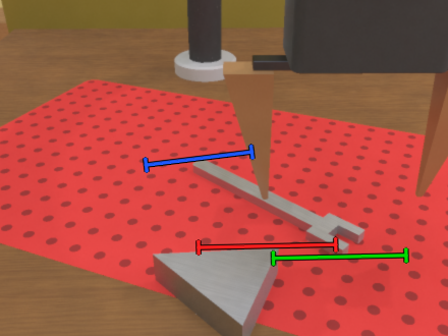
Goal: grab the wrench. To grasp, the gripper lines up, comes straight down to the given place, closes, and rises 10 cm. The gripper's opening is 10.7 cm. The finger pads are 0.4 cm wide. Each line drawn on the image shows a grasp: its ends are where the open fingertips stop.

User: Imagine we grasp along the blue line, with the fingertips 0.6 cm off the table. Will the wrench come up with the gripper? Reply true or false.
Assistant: false
